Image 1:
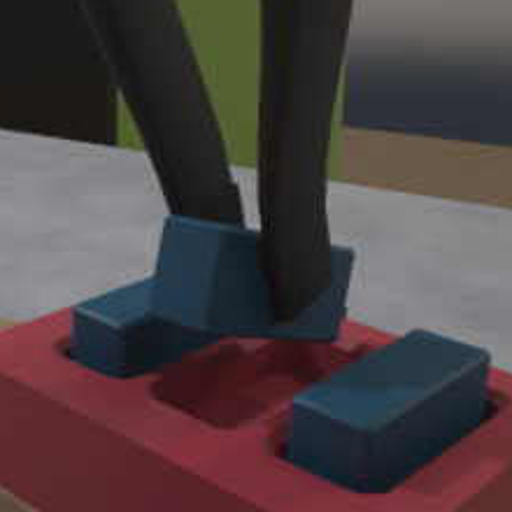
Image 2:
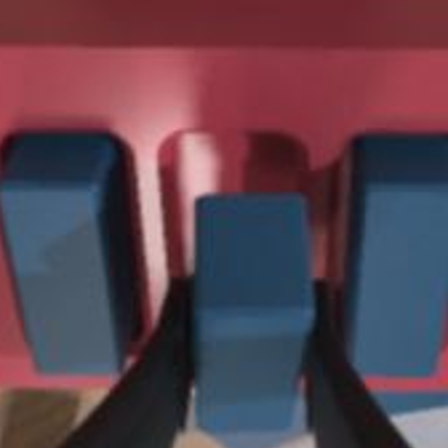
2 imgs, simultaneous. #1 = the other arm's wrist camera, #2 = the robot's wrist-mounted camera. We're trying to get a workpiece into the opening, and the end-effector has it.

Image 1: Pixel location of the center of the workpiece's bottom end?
(244, 331)

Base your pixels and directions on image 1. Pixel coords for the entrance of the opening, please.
(266, 370)

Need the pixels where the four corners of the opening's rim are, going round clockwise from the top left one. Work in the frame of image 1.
(149, 390), (293, 322), (375, 351), (233, 429)

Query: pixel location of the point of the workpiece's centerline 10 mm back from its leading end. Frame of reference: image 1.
(254, 282)

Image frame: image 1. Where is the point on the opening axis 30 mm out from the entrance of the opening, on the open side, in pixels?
(273, 232)

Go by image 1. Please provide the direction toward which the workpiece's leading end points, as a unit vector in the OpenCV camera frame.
[-0.19, 0.98, 0.03]

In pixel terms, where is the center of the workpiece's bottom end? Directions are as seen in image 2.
(244, 267)

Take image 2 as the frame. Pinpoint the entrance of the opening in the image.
(235, 254)

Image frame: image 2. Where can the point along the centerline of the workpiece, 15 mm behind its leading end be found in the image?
(247, 349)

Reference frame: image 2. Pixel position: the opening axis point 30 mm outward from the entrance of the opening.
(227, 380)

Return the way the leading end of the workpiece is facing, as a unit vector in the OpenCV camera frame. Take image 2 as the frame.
[-0.06, -0.81, 0.59]

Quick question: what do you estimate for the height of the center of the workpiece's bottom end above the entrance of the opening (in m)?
0.0098

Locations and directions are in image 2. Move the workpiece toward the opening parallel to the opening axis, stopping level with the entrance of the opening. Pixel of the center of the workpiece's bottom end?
(246, 231)

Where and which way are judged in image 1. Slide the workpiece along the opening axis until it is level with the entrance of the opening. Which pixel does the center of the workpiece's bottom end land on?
(243, 375)

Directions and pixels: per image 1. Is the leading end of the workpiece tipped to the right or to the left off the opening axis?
Left

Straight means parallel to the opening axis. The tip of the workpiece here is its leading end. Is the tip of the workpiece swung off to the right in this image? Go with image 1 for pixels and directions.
No.

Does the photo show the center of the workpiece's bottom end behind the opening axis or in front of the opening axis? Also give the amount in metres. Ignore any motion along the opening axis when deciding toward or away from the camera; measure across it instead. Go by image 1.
0.0031 m in front

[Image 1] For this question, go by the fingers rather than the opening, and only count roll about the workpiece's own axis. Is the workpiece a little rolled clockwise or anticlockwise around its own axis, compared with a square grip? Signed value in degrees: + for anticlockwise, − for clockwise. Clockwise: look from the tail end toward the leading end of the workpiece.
-4

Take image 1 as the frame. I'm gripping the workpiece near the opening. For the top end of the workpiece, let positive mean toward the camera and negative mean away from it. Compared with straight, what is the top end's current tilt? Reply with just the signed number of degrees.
-17

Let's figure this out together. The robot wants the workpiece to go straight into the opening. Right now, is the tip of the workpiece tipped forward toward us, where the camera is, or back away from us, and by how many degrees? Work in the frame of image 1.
Forward toward us, 17 degrees.

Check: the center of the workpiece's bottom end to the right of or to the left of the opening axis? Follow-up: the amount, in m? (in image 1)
0.0047 m left

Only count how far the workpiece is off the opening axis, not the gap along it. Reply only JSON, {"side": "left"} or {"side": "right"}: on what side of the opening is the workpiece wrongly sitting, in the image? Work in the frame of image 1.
{"side": "left"}

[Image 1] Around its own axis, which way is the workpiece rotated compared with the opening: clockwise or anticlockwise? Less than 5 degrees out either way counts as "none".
none
